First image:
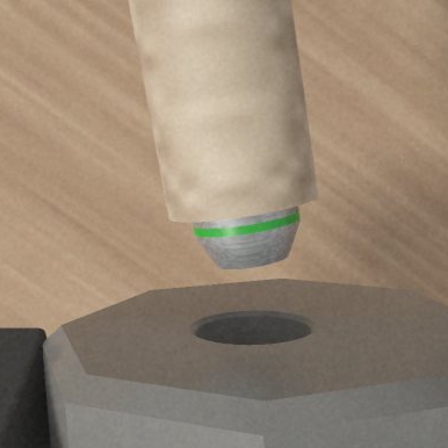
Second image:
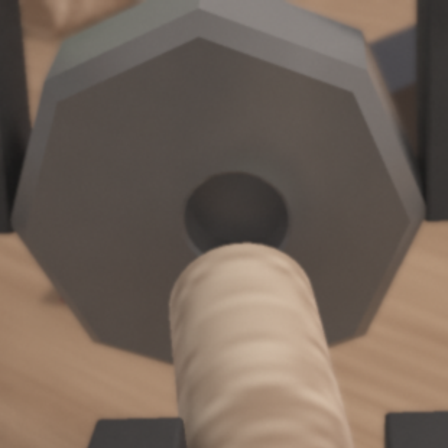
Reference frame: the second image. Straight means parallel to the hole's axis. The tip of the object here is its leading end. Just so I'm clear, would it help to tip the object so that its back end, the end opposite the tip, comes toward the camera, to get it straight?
No
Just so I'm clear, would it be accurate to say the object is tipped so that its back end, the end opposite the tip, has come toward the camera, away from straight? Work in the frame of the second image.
Yes
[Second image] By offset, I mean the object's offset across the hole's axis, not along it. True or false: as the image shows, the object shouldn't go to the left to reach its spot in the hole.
False
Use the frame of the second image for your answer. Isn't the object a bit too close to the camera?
No
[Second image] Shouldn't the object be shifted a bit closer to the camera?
Yes
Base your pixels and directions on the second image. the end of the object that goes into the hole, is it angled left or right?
left
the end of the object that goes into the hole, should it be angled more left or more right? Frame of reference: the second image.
right
